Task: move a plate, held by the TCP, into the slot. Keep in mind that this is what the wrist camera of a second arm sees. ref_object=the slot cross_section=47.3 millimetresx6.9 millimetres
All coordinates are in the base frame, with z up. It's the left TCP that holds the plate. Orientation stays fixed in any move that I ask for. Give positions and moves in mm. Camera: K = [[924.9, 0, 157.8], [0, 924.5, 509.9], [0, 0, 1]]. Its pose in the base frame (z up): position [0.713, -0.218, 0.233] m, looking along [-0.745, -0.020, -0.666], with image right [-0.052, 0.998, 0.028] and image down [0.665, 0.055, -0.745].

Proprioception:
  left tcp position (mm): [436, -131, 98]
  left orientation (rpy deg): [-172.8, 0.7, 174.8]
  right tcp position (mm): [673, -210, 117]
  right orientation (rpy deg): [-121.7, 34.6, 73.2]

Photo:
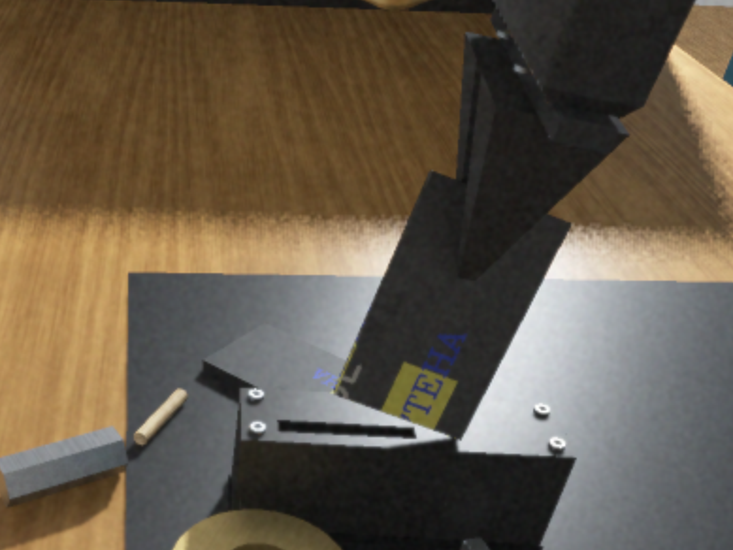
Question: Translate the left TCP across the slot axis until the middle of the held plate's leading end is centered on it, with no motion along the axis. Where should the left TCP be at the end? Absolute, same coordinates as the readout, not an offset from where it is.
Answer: [436, -147, 98]

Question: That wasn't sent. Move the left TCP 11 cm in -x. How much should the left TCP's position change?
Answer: [-110, 0, 0]
